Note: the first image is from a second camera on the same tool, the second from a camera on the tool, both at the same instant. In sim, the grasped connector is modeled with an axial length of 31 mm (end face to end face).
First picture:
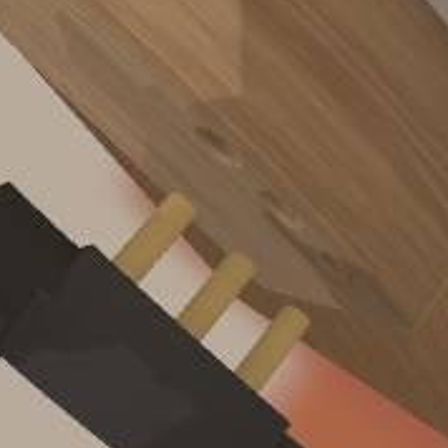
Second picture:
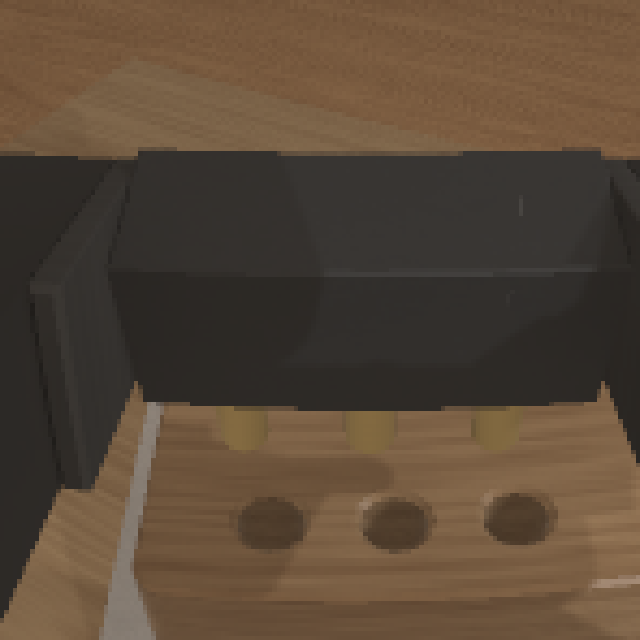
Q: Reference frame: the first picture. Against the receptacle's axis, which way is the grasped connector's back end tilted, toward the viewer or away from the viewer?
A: toward
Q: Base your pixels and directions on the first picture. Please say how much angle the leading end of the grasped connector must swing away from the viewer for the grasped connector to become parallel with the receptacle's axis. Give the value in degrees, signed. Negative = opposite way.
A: -8
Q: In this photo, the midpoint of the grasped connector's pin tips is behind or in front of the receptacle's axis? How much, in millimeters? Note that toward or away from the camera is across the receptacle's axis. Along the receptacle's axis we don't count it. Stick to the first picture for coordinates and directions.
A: behind, 5.6 mm
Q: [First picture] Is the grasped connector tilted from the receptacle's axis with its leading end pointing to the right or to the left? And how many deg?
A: left, 3°
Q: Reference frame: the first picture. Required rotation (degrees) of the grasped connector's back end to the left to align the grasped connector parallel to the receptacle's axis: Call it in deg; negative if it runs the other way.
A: 3
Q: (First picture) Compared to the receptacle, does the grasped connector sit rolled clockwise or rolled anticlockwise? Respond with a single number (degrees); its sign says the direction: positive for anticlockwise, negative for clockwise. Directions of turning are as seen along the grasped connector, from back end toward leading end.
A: -1
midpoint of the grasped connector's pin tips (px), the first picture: (242, 261)
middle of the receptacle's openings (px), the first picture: (279, 210)
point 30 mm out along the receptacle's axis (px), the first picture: (130, 377)
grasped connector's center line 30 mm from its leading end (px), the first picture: (105, 426)
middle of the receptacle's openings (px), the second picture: (394, 520)
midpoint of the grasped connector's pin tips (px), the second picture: (370, 433)
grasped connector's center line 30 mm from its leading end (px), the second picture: (370, 221)
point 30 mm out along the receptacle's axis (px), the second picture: (403, 302)
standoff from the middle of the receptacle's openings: 7.7 mm
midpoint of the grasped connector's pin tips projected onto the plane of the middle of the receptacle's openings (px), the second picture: (369, 480)
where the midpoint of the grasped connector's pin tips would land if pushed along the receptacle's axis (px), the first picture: (276, 222)
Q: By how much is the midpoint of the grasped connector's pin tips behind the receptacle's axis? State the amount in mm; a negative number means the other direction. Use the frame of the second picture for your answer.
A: 5.1
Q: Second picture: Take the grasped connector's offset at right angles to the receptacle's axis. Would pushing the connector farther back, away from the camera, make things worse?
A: Yes
